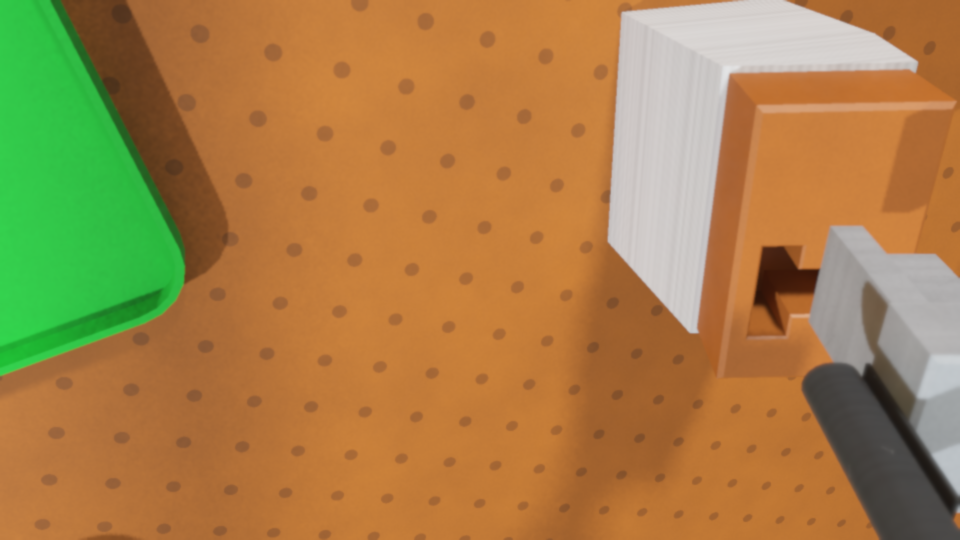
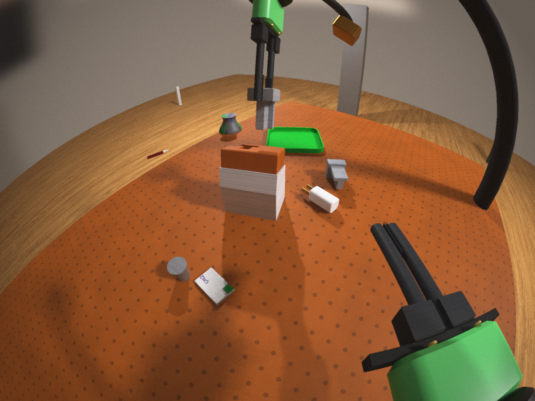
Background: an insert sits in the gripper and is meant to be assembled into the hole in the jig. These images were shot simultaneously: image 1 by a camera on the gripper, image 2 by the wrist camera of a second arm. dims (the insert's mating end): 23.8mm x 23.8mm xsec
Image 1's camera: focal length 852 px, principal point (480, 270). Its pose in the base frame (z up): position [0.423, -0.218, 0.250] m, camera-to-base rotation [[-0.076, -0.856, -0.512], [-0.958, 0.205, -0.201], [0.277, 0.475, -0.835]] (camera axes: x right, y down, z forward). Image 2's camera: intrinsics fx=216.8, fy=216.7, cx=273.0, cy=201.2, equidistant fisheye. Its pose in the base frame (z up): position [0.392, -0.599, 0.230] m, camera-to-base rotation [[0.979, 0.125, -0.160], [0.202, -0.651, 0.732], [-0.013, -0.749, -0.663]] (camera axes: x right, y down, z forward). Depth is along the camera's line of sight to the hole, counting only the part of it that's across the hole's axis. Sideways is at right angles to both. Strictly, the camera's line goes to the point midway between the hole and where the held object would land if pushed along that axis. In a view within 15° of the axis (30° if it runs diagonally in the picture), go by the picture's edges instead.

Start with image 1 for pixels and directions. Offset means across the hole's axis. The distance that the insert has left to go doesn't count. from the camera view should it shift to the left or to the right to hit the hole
to the left

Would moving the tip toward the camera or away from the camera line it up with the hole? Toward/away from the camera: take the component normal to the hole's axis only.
away

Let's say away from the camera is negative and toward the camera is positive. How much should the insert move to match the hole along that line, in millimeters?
-16 mm

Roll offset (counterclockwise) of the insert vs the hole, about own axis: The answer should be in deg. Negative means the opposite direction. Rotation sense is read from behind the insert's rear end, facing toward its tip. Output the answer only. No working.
-1
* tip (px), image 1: (873, 273)
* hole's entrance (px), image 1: (808, 293)
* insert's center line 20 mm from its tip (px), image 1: (914, 325)
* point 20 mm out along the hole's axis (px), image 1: (836, 337)
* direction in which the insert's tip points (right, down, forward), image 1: [-0.01, -0.50, 0.87]
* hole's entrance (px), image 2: (247, 146)
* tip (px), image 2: (262, 128)
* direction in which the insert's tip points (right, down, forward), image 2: [-0.06, 0.89, 0.44]
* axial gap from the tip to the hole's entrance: 27 mm
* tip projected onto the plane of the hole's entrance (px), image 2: (261, 148)
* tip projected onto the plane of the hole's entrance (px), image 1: (828, 217)
